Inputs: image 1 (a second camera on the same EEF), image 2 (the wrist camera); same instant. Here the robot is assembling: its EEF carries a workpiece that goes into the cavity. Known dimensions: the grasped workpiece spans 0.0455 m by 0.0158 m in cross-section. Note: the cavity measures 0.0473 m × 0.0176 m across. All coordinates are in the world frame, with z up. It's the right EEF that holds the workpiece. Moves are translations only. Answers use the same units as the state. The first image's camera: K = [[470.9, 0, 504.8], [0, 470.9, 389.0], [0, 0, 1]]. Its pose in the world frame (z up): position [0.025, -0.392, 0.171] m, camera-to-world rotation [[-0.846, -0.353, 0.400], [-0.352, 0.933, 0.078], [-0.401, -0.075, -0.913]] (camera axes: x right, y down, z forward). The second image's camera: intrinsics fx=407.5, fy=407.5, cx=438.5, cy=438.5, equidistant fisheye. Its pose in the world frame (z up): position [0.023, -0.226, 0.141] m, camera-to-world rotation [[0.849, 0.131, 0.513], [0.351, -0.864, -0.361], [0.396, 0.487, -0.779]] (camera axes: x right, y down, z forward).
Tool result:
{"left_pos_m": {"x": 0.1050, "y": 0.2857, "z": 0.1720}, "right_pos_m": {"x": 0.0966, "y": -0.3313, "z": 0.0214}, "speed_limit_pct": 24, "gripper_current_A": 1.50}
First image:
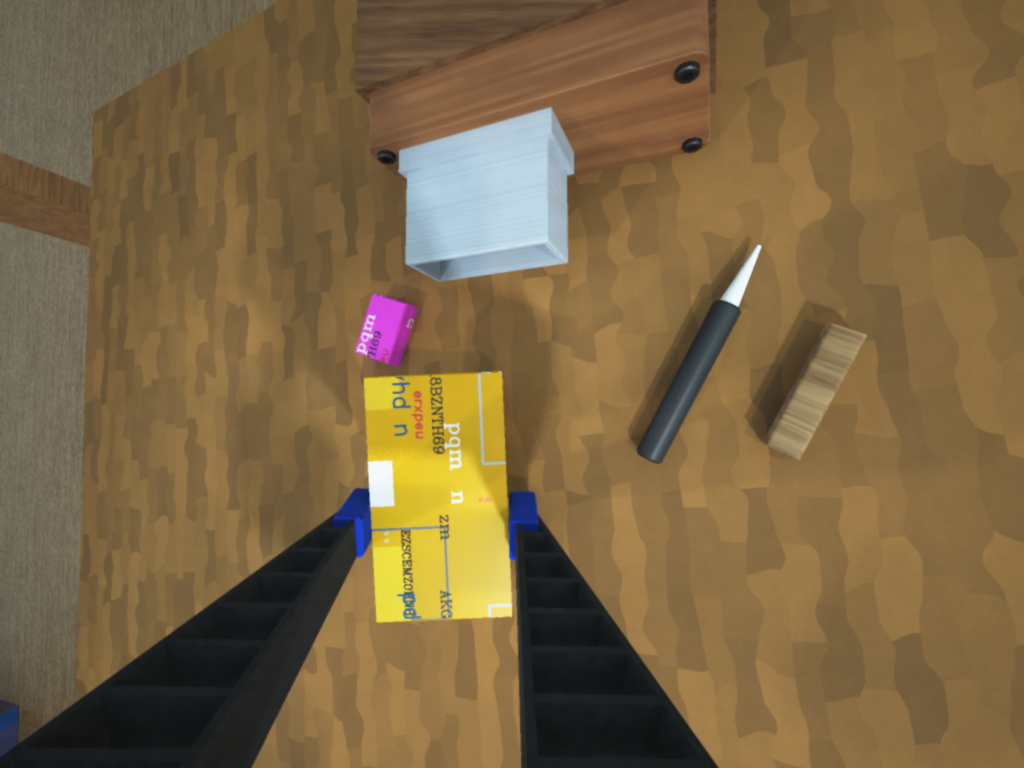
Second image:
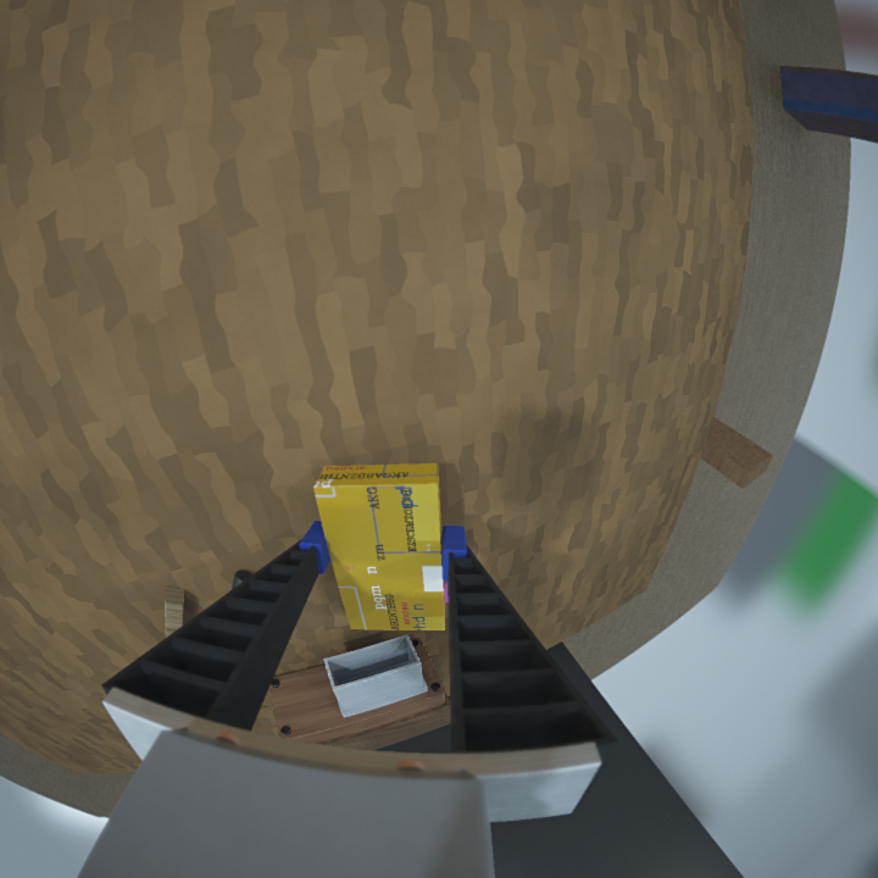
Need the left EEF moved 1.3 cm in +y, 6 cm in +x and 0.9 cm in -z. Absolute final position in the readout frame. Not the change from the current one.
{"x": 0.1650, "y": 0.2987, "z": 0.1630}
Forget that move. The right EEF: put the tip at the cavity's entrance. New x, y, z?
{"x": 0.0933, "y": -0.3724, "z": 0.0207}
